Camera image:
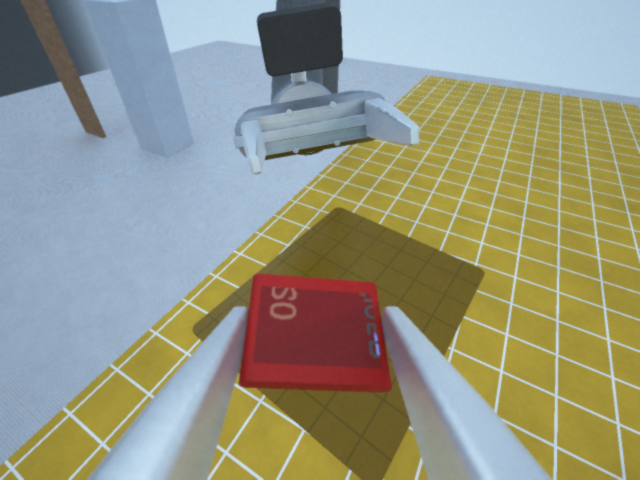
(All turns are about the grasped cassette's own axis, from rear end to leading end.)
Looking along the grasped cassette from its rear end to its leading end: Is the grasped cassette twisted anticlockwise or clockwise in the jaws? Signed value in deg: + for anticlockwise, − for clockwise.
-9
